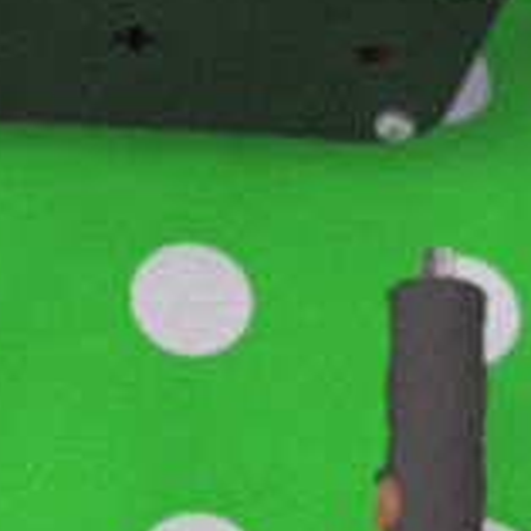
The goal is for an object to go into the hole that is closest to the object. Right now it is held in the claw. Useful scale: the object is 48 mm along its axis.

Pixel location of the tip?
[436, 254]

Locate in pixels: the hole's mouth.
[375, 56]

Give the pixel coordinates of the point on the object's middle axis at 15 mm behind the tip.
[436, 397]

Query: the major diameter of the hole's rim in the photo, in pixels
39

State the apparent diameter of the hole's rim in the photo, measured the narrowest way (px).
21

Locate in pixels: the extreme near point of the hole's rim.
[373, 45]

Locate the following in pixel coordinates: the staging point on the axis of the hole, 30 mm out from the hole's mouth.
[391, 320]

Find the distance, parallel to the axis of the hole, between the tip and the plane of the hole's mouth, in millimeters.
22.7 mm

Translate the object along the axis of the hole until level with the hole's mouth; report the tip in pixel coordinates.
[421, 59]

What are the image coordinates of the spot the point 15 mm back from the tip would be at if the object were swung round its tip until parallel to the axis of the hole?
[445, 398]

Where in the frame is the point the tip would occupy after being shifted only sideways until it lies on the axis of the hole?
[388, 251]

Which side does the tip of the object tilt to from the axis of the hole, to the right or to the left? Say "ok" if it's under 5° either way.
ok

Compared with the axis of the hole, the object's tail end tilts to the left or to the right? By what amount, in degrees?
3° left

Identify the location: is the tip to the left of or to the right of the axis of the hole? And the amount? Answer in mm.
4.8 mm right
